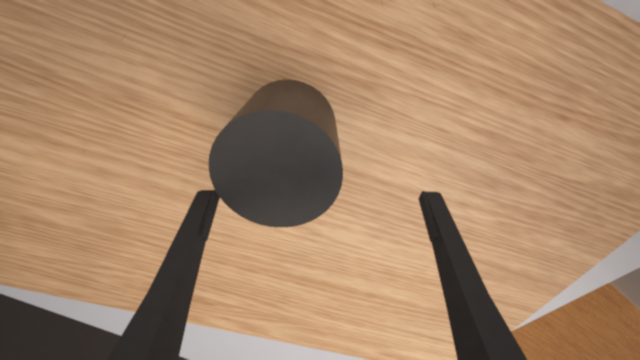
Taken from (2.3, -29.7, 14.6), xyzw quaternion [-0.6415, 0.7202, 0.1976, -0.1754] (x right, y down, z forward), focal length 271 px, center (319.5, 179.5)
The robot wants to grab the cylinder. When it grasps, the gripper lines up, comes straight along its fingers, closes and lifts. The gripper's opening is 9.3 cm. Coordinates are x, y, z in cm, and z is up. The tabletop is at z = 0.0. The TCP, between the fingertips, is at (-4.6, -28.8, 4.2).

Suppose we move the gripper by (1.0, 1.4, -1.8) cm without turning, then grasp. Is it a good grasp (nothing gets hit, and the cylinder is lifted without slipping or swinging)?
Yes

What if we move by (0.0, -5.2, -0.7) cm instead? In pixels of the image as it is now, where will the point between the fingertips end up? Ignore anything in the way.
(428, 175)

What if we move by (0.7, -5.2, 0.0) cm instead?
(434, 168)

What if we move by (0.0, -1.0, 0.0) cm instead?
(340, 191)

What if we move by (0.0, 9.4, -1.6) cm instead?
(144, 194)

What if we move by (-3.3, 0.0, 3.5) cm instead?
(328, 307)

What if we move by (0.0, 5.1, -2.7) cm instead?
(228, 176)
